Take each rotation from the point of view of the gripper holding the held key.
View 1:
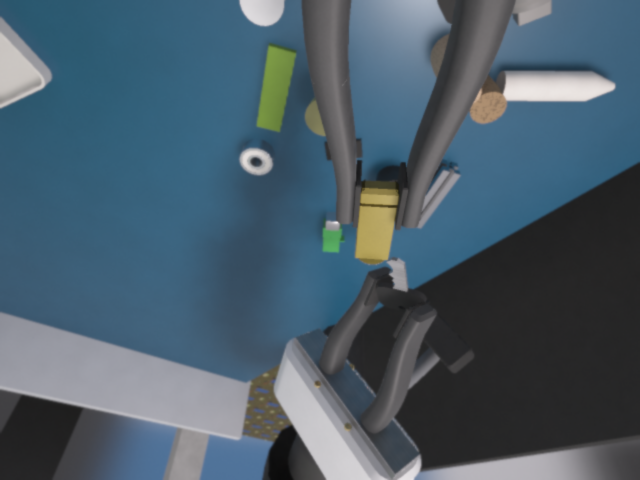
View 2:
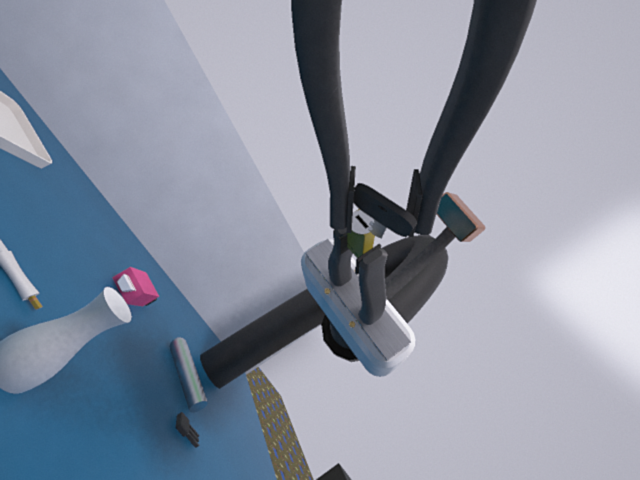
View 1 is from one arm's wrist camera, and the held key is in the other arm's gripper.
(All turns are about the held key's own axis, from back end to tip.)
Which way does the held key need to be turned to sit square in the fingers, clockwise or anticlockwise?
anticlockwise
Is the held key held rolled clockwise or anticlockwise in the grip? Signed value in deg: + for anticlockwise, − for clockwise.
-31
